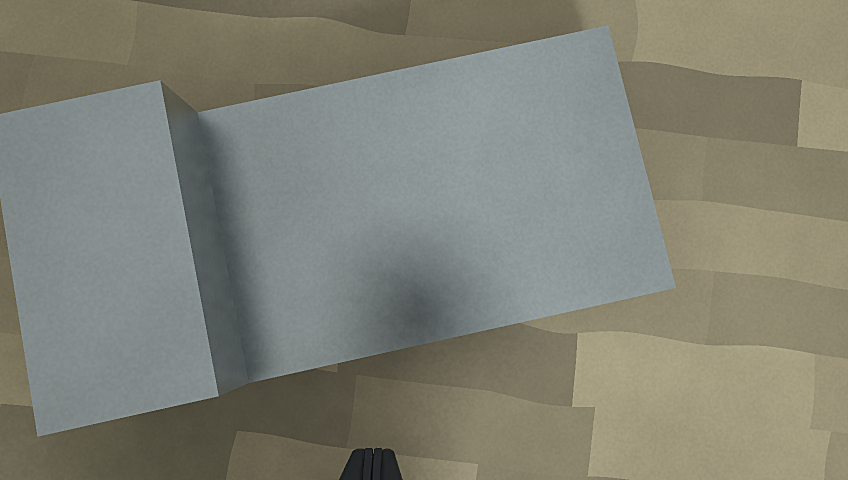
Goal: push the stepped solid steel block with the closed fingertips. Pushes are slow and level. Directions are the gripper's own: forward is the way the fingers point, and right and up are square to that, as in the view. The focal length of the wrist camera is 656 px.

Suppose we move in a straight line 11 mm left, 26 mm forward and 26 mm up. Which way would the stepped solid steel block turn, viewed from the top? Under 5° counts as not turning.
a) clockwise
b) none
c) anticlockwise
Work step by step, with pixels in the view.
The push goes from (374, 455) to (326, 279).
In the view, it goes mostly up.
The center of mass is at (309, 228).
The push's line passes through the center of mass.
Pushing up, through the center of mass, slides it with almost no turn.
Answer: b
